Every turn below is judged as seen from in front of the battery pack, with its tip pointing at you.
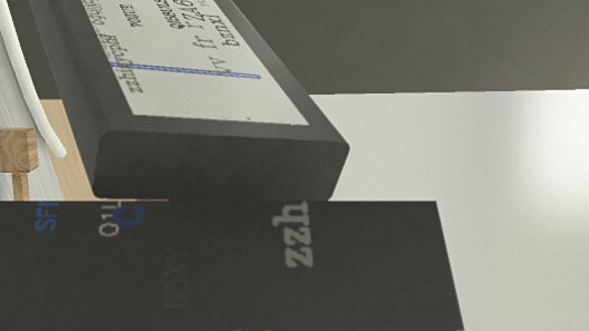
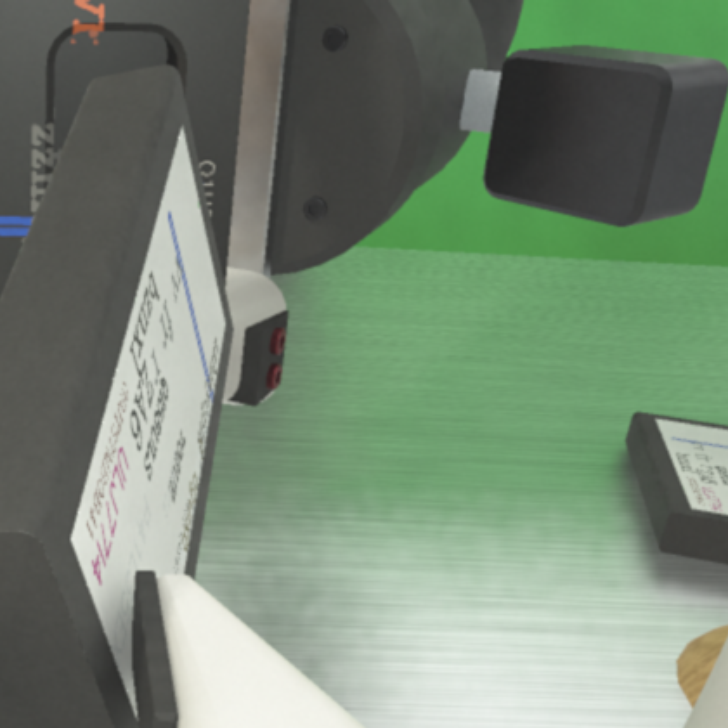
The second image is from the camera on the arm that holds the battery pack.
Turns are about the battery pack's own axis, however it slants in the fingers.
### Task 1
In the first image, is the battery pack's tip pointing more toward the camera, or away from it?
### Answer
toward
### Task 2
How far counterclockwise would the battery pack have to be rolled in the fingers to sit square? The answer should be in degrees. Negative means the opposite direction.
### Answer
17
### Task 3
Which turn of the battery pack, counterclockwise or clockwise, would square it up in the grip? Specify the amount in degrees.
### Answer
counterclockwise, 17°
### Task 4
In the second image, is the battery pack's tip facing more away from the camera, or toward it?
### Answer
away
